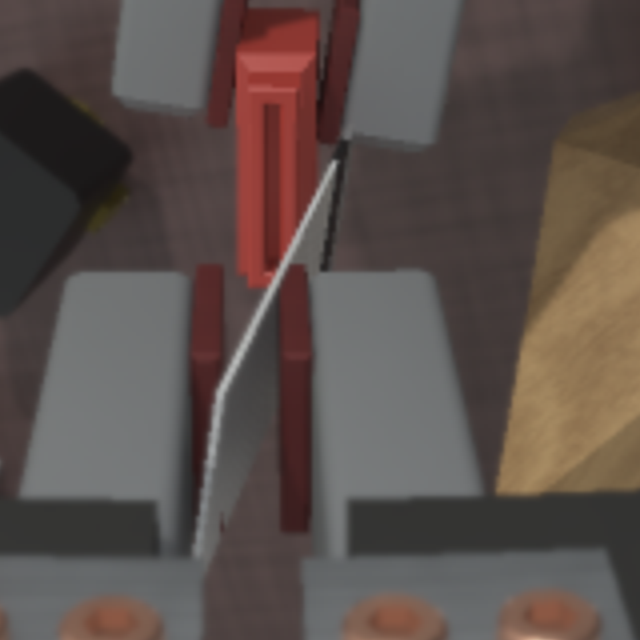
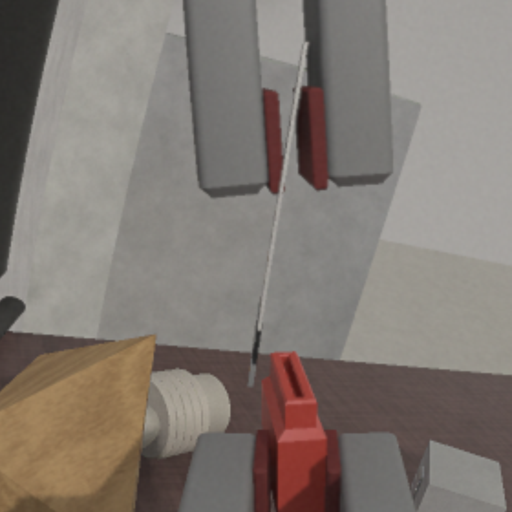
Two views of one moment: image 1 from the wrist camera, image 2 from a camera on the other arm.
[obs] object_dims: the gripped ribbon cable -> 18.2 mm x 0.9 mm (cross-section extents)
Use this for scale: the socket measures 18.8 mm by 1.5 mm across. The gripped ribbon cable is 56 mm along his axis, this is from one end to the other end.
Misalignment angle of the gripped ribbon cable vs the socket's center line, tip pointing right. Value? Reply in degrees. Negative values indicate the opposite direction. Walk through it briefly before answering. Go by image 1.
Tip at (338, 207)
50 mm back along its center line: (223, 459)
If it were straight, that would be at (328, 476)
The difference has a component of 106.0 px left
At about 13.39 px/mm, that's 106.0 / 13.39 = 7.9 mm
Its tail end leans asin(7.9 / 50) = 9° that way, so its tip points right
Answer: +9
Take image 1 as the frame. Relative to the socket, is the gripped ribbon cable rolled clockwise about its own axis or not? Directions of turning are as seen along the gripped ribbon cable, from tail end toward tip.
yes
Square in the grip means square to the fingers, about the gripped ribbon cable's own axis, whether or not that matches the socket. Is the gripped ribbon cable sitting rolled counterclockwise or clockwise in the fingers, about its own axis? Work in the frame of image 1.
clockwise
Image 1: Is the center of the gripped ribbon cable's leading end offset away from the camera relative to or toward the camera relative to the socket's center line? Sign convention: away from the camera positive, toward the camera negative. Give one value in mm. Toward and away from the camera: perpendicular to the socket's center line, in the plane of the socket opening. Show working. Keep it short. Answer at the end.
Image 1: tip at (338, 207), socket at (273, 191)
Image 2: tip at (252, 365), socket at (291, 374)
Let g be the gap along the axis, d the offset away from image 1's camera, and s the offset to the right in image 1
s ≈ 6.8 mm
In image 1 it looks 0.8 mm out along the axis: 0.4 g + 0.92 d - 0.05 s = 0.8
In image 2 it looks 1.5 mm out along the axis: 0.92 g + 0.39 d - 0.03 s = 1.5
Solving: g = 1.6 mm, d = 0.5 mm
Answer: +0.5
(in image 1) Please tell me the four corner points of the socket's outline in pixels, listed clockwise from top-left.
(265, 105), (280, 105), (280, 274), (265, 274)
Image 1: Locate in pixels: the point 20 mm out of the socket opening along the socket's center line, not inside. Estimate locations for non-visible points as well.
(261, 277)
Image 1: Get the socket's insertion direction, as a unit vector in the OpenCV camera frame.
[0.06, -0.31, 0.95]
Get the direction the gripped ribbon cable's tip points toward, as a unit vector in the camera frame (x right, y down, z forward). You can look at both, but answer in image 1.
[0.22, -0.29, 0.93]
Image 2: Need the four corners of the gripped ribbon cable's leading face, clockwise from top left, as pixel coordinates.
(252, 346), (256, 347), (253, 387), (247, 386)
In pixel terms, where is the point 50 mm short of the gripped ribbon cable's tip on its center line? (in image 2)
(298, 78)
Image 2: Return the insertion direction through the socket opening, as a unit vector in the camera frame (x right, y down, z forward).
[0.00, 0.93, 0.37]
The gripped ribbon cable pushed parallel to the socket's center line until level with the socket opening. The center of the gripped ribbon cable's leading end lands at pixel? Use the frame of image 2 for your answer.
(252, 374)
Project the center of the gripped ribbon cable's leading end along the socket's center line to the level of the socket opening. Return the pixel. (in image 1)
(338, 201)
